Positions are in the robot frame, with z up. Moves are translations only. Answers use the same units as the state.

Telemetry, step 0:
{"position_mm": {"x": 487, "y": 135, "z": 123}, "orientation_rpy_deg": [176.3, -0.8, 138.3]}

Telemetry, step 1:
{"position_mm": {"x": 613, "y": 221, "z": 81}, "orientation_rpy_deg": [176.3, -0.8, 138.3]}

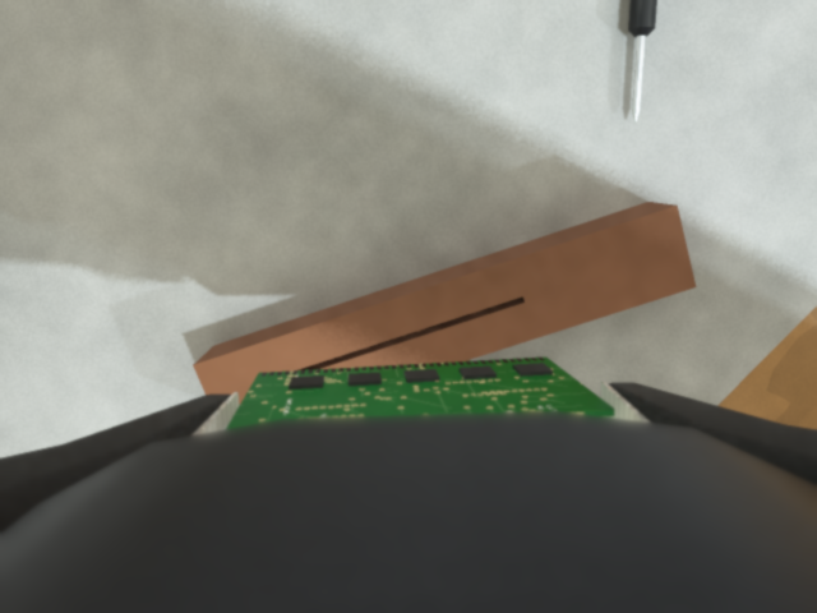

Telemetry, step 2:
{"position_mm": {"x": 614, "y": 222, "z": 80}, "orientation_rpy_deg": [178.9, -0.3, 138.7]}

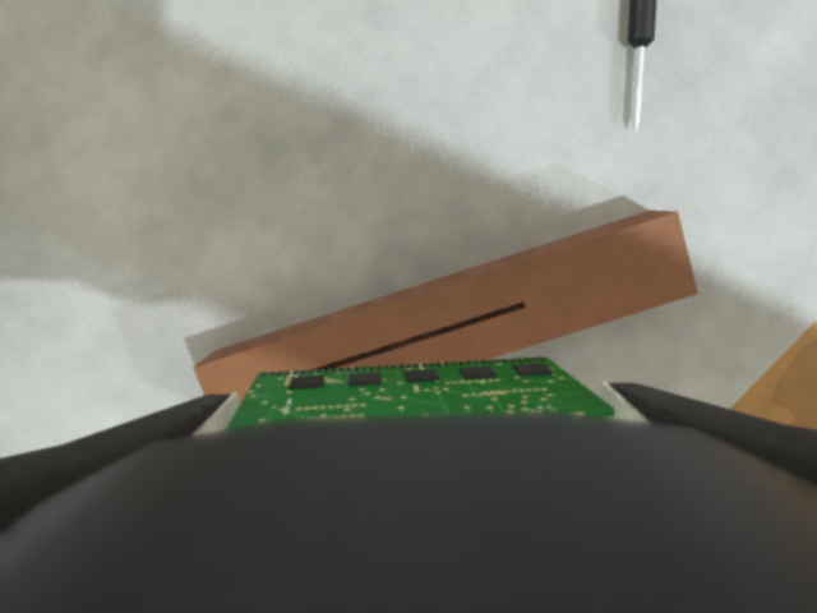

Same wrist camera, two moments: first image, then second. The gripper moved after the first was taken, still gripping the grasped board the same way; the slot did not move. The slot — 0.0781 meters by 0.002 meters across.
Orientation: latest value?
[178.9, -0.3, 138.7]

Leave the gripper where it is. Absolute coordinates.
{"x": 614, "y": 222, "z": 80}
